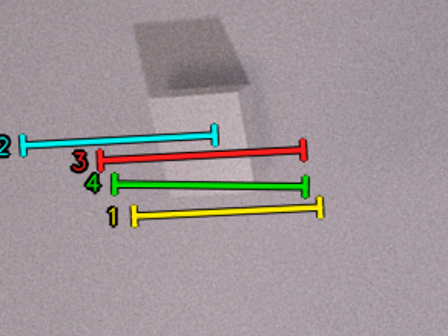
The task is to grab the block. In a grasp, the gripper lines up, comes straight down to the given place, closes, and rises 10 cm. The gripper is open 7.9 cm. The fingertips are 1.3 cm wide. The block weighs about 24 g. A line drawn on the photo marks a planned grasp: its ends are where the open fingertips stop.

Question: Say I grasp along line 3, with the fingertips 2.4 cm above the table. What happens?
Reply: The fingers miss it, and close on air.
